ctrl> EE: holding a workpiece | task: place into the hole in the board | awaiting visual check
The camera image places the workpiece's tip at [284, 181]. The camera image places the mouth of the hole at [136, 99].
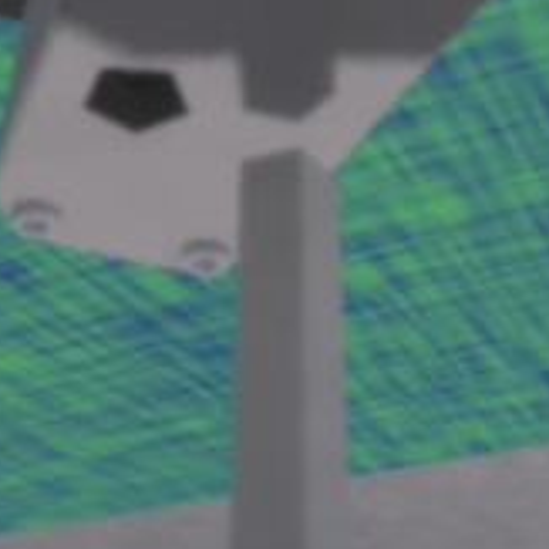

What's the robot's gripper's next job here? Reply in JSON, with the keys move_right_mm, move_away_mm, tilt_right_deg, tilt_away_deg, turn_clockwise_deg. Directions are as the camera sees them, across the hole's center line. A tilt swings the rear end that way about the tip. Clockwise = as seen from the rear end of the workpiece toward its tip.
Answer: {"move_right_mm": -12.3, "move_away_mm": 1.4, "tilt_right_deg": 0, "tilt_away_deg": 7, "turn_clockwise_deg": 25}
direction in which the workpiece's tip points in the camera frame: [-0.01, -0.89, 0.45]
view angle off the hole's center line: 51°
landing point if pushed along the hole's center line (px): [286, 97]
